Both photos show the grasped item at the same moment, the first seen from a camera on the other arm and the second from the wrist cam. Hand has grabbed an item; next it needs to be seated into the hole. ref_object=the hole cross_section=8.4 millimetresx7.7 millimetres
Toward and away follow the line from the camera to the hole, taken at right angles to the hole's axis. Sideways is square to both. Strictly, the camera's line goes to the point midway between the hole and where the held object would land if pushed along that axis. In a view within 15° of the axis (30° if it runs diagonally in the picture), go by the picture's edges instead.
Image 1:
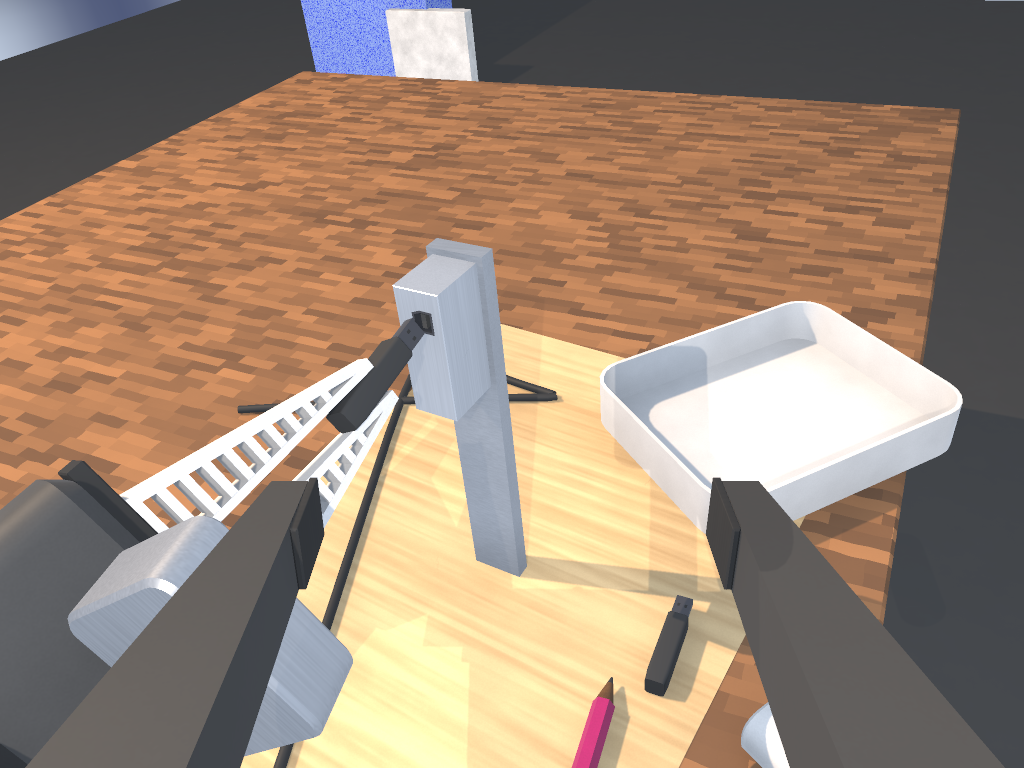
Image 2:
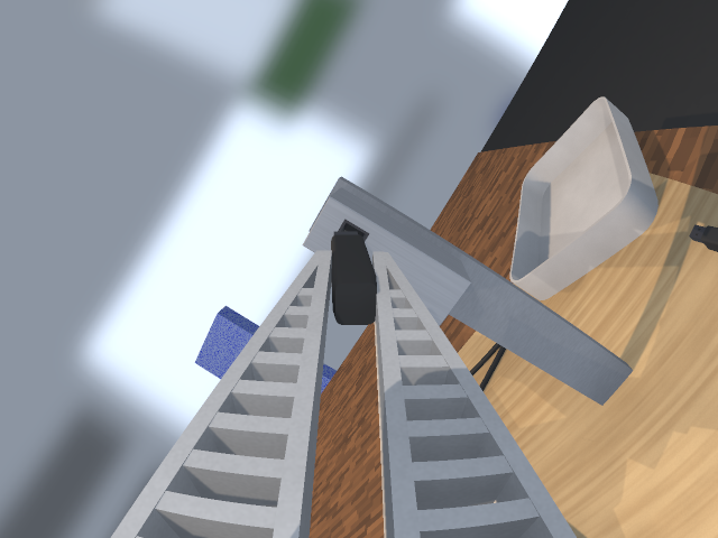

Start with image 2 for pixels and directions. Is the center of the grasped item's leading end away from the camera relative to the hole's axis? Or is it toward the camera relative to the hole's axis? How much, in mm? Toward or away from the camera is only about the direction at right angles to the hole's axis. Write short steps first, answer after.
Image 2: tip at (345, 241), hole at (350, 237)
Image 1: tip at (412, 327), hole at (422, 322)
Let g be the gap along the axis, d the offset away from image 2's camera, and s the offset to the right in image 2
s ≈ -0.9 mm
In image 2 it looks 2.1 mm out along the axis: 0.27 g + 0.96 d + 0.01 s = 2.1
In image 1 it looks 4.2 mm out along the axis: 0.75 g + 0.5 d + 0.42 s = 4.2
Solving: g = 5.7 mm, d = 0.6 mm
Final answer: 0.6 mm away
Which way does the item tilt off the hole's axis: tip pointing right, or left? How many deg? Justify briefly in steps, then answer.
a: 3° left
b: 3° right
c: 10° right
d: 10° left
Tip at (345, 241)
50 mm back along its center line: (355, 300)
If it were straight, that would be at (315, 297)
The difference has a component of 37.3 px right
At about 4.45 px/mm, that's 37.3 / 4.45 = 8.4 mm
Its tail end leans asin(8.4 / 50) = 10° that way, so its tip points left
Final answer: d
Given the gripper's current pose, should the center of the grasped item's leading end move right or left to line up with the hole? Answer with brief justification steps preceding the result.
Tip at (345, 241), hole at (350, 237)
Gap along the axis ≈ 5.7 mm
Pushed straight in, it lands at (347, 237)
Its miss has a component of 2.6 px left
Scale that way ≈ 2.78 px/mm
Offset = 2.6 / 2.78 = 0.9 mm
Final answer: Right
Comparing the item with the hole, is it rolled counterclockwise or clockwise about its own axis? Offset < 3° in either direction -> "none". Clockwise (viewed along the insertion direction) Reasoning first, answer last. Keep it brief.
Across its tip, its midline runs from (333, 241) to (356, 241)
Matched to the hole, that would run from (335, 236) to (355, 246)
So it's rolled about 29° counterclockwise
Final answer: Counterclockwise
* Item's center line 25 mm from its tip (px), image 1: (380, 371)
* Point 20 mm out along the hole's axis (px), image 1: (392, 348)
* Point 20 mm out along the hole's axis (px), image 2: (342, 252)
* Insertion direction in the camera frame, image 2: [0.11, -0.29, 0.95]
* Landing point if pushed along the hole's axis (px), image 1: (421, 320)
